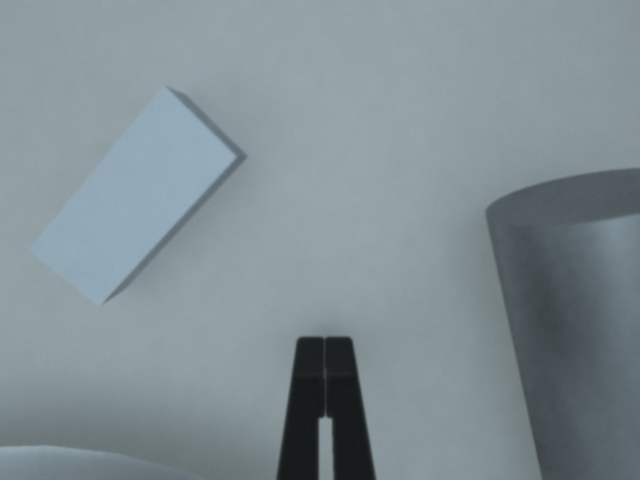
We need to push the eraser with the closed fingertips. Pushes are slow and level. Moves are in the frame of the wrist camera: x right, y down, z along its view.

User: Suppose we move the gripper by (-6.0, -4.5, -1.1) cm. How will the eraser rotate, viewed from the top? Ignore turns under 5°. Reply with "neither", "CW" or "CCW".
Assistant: CW

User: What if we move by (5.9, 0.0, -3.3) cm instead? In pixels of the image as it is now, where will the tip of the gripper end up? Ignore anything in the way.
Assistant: (592, 411)

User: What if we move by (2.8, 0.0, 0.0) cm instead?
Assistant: (413, 358)
